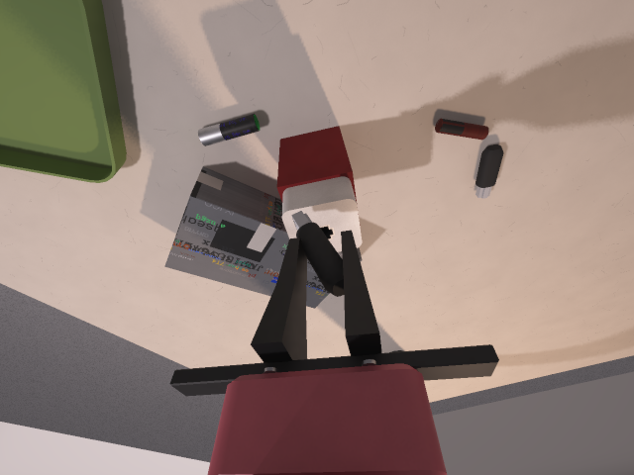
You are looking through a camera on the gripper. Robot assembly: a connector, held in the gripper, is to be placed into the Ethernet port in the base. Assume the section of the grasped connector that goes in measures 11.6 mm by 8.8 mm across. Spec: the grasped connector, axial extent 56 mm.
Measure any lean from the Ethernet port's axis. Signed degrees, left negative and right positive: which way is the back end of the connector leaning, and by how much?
+20.6°

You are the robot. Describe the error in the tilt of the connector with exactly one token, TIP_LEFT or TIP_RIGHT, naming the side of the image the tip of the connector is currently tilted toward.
TIP_LEFT

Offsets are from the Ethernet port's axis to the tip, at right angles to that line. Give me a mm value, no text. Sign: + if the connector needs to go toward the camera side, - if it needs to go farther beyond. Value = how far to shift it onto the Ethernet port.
-25.2

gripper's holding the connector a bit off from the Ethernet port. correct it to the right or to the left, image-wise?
to the right

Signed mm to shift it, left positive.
-16.1 mm

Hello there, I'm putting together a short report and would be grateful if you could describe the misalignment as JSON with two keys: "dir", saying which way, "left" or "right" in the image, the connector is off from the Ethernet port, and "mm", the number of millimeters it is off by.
{"dir": "left", "mm": 16.1}
